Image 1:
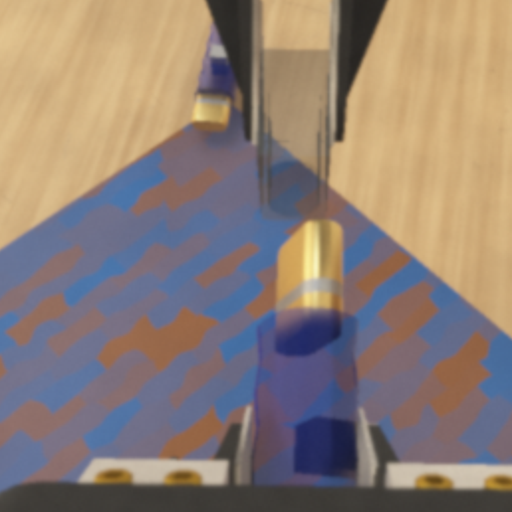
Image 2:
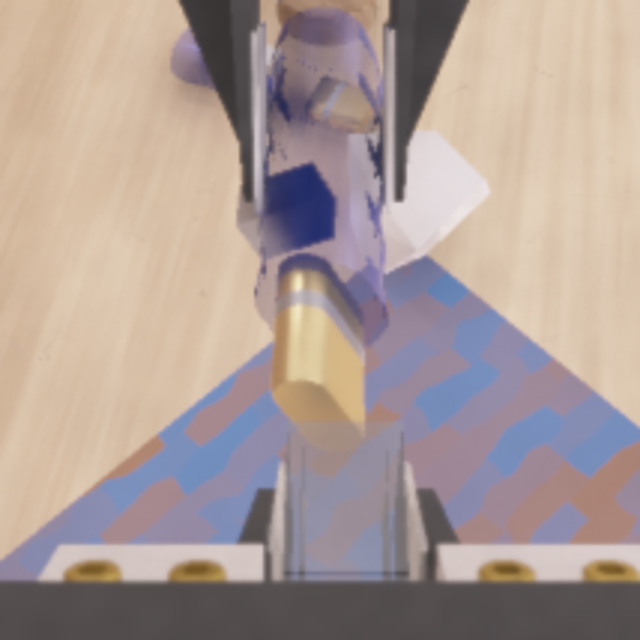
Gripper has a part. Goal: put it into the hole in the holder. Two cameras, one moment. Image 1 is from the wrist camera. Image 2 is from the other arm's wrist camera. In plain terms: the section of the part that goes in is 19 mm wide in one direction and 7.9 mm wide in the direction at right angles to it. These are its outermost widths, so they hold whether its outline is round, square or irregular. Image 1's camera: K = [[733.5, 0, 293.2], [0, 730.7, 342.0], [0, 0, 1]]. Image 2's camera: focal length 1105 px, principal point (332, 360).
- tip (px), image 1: (309, 240)
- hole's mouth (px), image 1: (293, 190)
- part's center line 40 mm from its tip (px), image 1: (304, 438)
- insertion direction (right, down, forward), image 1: [0.02, -0.95, 0.33]
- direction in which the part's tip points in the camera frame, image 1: [0.03, -0.94, 0.33]
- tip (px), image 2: (318, 417)
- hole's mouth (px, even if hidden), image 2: (343, 474)
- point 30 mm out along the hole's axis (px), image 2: (342, 295)
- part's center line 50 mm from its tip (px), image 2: (325, 161)
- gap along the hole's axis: 10.1 mm
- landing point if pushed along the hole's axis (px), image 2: (317, 481)
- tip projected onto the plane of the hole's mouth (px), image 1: (310, 195)

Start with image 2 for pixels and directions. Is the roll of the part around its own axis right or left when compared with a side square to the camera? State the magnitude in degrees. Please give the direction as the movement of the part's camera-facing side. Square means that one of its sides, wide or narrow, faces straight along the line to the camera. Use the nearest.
left, 26.0 degrees

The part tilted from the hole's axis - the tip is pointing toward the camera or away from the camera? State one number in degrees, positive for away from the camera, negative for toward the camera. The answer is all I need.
0.1

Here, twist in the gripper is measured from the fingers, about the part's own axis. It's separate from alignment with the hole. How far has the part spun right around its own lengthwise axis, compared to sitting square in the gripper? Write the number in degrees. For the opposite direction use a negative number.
-24.6

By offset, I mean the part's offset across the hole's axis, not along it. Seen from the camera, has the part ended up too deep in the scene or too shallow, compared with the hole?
Too deep

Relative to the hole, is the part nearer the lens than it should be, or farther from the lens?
Farther

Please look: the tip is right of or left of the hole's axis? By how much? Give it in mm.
left, 3.3 mm

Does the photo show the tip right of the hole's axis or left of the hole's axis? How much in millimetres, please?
left, 3.3 mm

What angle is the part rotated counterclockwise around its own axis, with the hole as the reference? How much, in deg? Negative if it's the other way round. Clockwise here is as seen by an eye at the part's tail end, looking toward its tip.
-24.6

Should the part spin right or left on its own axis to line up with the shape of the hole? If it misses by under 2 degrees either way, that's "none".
right

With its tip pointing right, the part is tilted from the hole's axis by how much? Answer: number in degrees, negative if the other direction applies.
-0.8

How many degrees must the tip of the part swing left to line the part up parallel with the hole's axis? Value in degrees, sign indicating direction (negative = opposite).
-0.8

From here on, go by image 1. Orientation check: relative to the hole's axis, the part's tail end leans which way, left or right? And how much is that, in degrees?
left, 0.8 degrees
